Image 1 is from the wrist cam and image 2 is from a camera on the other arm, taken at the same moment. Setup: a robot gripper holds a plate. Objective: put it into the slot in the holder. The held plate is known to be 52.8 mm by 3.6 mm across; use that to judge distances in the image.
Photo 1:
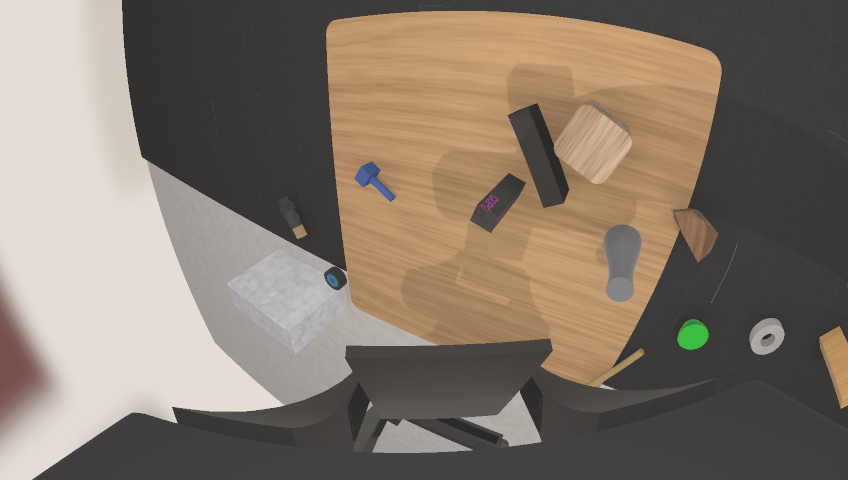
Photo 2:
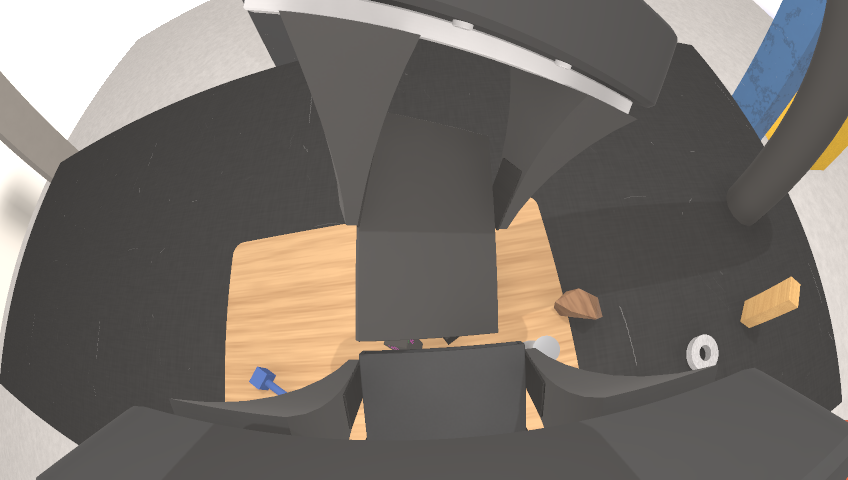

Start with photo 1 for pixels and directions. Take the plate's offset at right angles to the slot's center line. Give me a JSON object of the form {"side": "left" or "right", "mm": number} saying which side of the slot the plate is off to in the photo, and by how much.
{"side": "left", "mm": 2.4}
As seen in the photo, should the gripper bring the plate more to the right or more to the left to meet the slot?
It should bring it more to the right.
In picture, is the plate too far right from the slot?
No
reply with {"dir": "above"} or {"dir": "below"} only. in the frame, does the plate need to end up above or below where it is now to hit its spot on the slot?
{"dir": "below"}
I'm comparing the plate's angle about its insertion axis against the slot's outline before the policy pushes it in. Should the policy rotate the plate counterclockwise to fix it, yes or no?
No.
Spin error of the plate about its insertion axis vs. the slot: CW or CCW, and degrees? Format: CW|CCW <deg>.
CCW 28
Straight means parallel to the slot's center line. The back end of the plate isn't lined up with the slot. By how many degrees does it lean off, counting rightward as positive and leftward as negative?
+4°
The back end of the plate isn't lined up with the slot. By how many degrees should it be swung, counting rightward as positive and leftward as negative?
-4°
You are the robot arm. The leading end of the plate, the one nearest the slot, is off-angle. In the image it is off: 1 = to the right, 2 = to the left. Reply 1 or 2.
2
